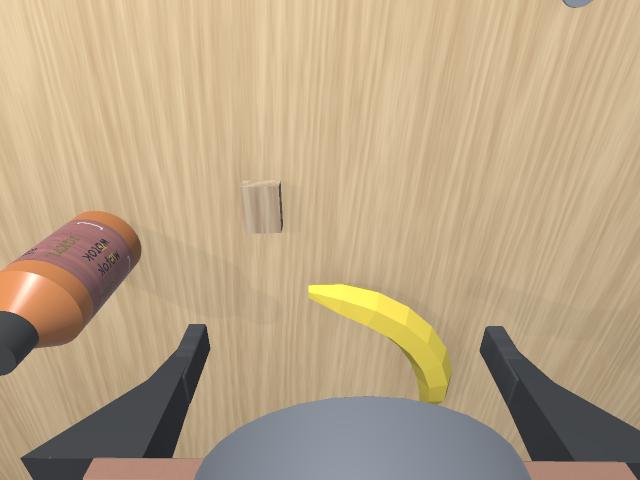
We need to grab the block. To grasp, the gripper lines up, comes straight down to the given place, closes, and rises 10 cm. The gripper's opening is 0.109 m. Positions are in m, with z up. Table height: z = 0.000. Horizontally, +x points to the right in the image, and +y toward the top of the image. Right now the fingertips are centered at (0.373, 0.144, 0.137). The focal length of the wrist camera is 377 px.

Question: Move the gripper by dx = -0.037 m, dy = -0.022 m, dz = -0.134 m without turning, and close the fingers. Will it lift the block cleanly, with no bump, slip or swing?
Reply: No
